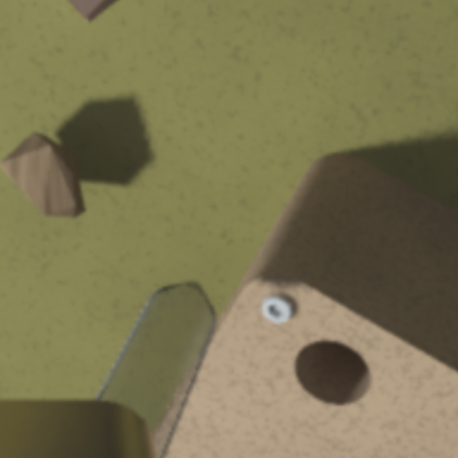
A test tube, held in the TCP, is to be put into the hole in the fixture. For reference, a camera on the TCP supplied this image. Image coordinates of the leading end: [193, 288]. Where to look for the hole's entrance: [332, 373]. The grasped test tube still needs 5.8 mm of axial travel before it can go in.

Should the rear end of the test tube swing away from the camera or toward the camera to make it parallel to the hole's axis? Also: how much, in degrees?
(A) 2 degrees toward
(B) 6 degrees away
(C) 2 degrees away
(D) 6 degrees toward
B
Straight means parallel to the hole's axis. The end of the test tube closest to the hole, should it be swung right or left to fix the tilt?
It should be swung right.
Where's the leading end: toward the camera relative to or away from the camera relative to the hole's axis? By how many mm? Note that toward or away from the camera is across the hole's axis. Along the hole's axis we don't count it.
6.5 mm toward
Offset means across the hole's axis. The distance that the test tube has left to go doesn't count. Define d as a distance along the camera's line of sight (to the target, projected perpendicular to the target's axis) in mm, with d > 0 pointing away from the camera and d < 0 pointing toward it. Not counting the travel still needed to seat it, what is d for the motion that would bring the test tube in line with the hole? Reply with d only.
6.5
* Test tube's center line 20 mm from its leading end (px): [161, 358]
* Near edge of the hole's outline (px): [346, 345]
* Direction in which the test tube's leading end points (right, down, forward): [0.32, -0.32, 0.89]
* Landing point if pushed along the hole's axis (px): [205, 269]
